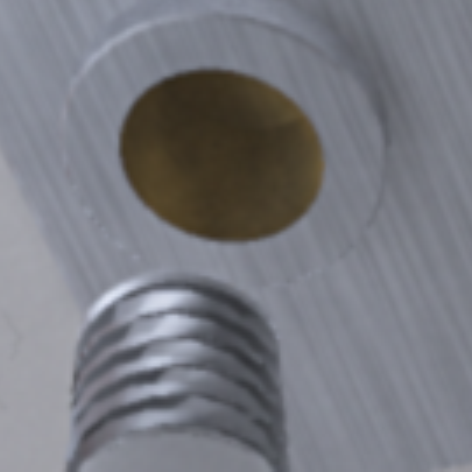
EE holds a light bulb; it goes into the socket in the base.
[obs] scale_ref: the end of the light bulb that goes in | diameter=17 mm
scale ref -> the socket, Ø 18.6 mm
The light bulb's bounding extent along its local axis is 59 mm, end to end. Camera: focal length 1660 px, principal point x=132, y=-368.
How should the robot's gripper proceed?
Tilt the light bulb's rear end 9 deg left, pivoting on its leading end. Shift the light bulb 6.0 mm toward the camera. Then slide it straight in.
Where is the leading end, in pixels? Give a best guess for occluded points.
x=177, y=344
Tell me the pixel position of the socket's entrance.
x=220, y=157
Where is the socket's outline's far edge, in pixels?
x=203, y=239
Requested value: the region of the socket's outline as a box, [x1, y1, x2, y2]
[118, 69, 324, 242]
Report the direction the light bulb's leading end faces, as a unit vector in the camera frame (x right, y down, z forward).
[0.03, -0.35, 0.93]
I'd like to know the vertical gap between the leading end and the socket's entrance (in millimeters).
16.7 mm
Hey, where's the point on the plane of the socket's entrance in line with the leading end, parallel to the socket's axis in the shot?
x=205, y=210
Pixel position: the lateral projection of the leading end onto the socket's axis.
x=193, y=288
